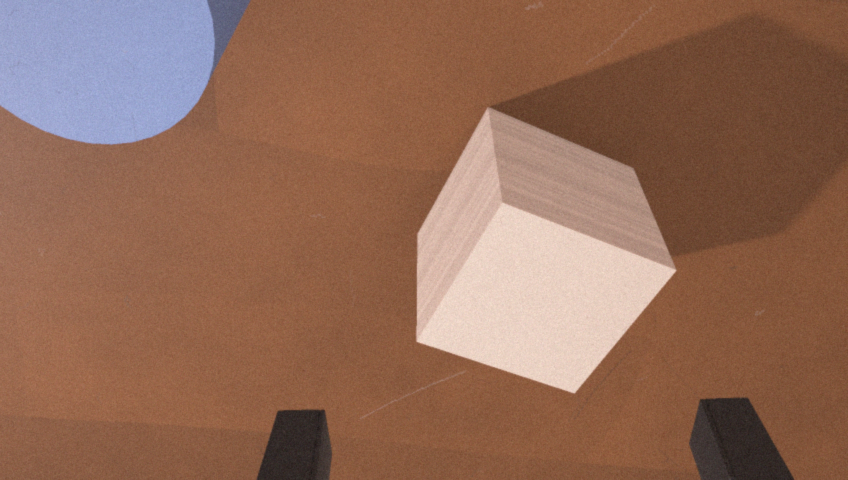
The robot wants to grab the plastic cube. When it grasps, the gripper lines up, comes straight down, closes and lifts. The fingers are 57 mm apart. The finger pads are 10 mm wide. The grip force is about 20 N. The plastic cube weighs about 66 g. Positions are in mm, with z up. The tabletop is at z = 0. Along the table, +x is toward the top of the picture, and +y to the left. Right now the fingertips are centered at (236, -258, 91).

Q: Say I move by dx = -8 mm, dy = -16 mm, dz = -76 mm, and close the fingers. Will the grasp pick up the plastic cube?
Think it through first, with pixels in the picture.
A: Open fingertips: (425, 203) and (662, 196)
Their height above the table: 15 mm
Way in: clear.
The fingers overlap it by 27 mm from their tips.
Width at the pads: 48 mm
Once gripped, the pads press on it about 15° from head-on.
Weight: about 66 g
Center of mass: (531, 249), 12 mm horizontally from the middle of where it's gripped
The pads can hold that.
Answer: Yes

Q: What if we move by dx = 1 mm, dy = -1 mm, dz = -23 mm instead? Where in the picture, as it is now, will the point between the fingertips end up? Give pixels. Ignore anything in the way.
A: (502, 321)

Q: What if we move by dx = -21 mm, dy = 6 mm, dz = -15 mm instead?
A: (465, 439)
